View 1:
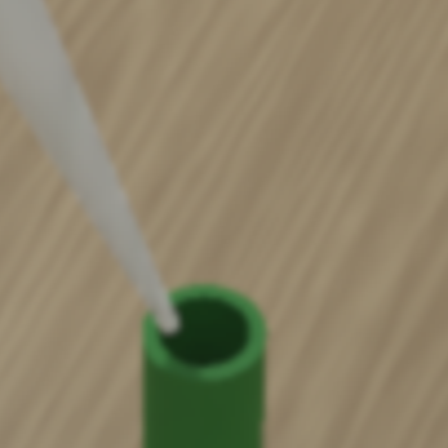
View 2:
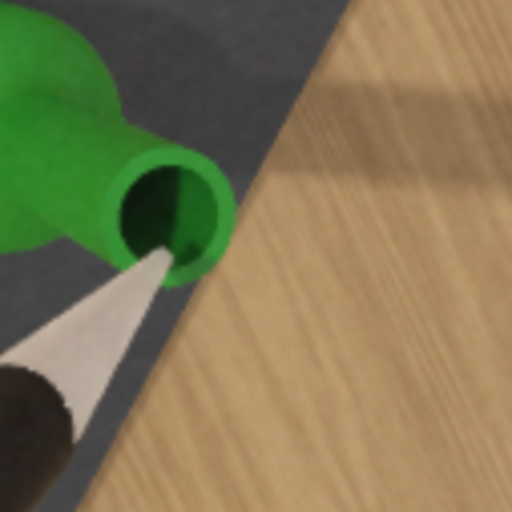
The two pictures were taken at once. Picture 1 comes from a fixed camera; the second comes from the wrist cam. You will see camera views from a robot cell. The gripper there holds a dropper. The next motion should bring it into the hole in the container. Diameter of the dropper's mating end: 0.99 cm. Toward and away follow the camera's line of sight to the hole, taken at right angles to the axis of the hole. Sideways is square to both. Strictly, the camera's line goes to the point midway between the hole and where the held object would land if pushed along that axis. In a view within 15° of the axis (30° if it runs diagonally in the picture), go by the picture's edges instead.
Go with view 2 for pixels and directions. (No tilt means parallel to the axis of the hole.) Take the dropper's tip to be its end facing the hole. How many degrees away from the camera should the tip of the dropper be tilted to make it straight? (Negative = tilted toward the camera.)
-28.5°
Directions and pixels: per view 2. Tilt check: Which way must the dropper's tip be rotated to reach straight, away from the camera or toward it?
The tip must be rotated 28.5° toward the camera.
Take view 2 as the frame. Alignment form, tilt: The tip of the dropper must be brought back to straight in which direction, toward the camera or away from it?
The tip must be brought back 28.5° toward the camera.
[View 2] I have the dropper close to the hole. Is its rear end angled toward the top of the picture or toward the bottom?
Bottom
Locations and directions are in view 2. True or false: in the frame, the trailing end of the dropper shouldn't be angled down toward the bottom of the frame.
True
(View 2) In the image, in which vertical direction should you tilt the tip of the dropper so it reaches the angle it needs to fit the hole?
Down
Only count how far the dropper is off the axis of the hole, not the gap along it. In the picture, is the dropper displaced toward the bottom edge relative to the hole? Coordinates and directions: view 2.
Yes
